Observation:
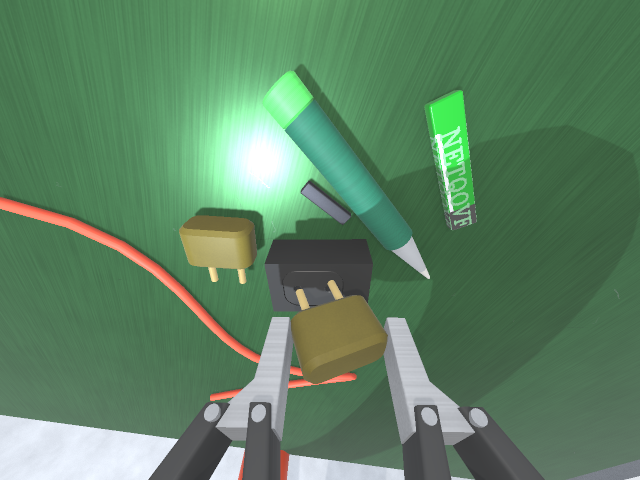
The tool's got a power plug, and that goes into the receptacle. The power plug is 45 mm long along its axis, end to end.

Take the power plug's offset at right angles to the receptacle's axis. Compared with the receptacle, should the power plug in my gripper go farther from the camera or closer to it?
It should go farther from the camera.
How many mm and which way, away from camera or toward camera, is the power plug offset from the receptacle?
6.5 mm toward the camera.
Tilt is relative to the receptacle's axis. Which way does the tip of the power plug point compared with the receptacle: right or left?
Left
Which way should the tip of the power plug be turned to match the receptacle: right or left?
Right
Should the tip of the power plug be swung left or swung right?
It should be swung right.
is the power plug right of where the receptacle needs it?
yes
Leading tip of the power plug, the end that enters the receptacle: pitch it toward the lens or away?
Away
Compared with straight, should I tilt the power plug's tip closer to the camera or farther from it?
Farther from the camera.
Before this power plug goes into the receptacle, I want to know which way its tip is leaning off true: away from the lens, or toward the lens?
Toward the lens
